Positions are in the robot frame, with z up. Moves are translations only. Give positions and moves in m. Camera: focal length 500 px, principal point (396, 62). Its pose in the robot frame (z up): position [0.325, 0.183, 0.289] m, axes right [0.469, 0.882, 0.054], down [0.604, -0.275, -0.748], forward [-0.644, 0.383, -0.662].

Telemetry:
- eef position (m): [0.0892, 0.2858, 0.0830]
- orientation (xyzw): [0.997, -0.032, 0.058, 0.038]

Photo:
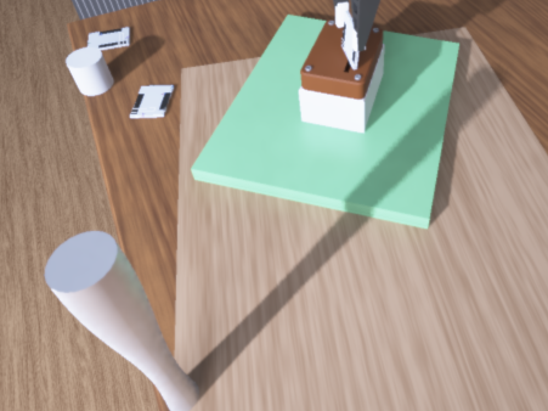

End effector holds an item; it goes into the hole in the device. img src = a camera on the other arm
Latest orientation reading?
[0.997, -0.032, 0.058, 0.038]
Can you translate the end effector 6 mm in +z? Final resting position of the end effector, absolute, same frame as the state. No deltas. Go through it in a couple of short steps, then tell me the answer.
Now at [0.0892, 0.2858, 0.0830]
Move by [0.0000, 0.0000, 0.0060]
x: 0.0892 + 0.0000 = 0.0892
y: 0.2858 + 0.0000 = 0.2858
z: 0.0830 + 0.0060 = 0.0890
Answer: [0.0892, 0.2858, 0.0890]
